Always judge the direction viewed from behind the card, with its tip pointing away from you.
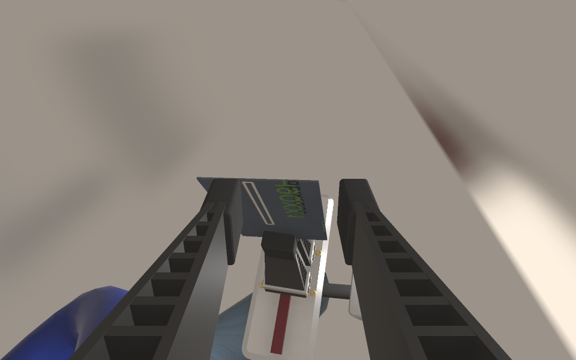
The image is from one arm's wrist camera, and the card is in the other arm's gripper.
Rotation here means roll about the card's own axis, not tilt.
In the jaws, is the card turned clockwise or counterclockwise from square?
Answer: Clockwise
